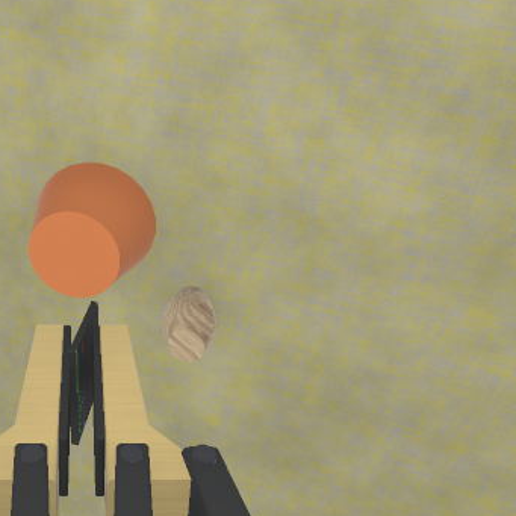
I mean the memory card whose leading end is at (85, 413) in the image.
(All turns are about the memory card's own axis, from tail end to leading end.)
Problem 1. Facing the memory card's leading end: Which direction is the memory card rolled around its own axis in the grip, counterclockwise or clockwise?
Counterclockwise

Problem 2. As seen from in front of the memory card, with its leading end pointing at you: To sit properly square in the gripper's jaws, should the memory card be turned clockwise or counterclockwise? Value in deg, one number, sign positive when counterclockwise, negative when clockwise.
-16
